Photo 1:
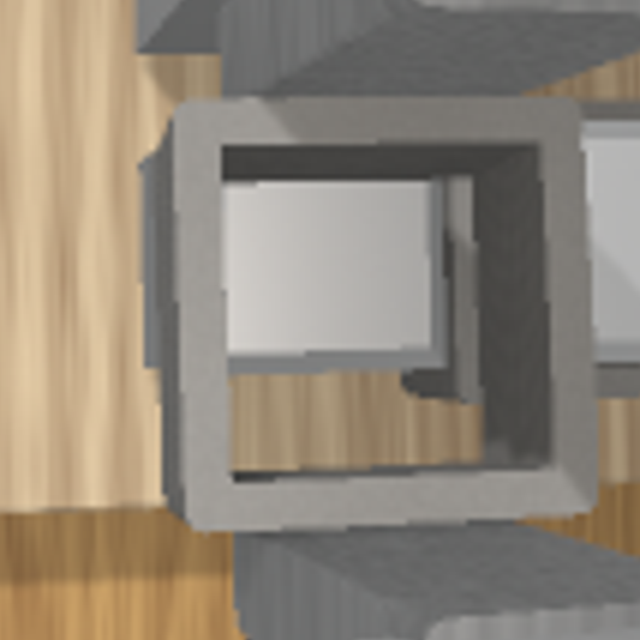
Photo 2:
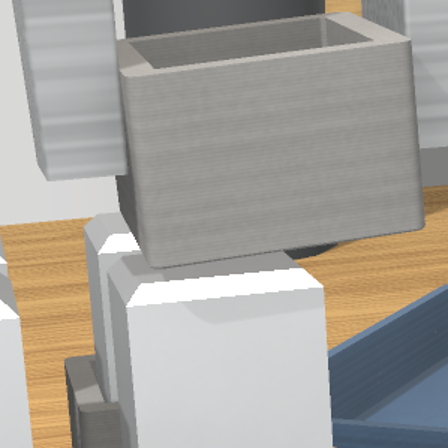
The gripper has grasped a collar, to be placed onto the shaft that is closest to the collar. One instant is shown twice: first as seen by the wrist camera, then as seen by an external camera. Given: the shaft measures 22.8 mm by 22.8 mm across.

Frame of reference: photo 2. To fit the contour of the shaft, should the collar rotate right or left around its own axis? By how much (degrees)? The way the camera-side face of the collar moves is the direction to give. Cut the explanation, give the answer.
0°
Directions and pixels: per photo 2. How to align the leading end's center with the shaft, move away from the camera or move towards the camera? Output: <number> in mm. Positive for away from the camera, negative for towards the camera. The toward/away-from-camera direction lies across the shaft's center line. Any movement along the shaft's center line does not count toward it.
-0.9
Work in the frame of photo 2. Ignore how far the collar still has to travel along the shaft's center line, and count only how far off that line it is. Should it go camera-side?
Yes.
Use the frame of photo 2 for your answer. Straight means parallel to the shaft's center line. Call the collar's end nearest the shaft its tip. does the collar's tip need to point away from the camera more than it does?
no
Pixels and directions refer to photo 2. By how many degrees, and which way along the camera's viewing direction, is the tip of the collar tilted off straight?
4° away from the camera
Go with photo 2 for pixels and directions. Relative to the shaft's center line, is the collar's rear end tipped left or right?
Left
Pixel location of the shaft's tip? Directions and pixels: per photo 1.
x=328, y=244
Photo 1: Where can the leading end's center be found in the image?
x=340, y=323
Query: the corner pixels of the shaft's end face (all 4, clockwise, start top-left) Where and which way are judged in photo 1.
x=221, y=139, x=425, y=138, x=431, y=347, x=227, y=354
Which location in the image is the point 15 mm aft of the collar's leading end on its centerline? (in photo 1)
x=374, y=313
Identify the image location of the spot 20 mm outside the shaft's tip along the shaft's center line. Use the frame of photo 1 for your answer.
x=388, y=232
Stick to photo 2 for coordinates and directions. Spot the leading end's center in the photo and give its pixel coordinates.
x=264, y=219
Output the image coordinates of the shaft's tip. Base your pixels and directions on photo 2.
x=209, y=261
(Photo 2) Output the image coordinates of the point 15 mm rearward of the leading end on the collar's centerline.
x=251, y=95
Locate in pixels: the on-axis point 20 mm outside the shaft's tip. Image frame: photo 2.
x=196, y=94
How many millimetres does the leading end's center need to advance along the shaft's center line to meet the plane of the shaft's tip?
4.5 mm
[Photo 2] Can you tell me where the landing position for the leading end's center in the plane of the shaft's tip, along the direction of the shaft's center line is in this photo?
x=267, y=256
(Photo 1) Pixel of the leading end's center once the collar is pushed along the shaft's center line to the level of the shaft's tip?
x=327, y=323
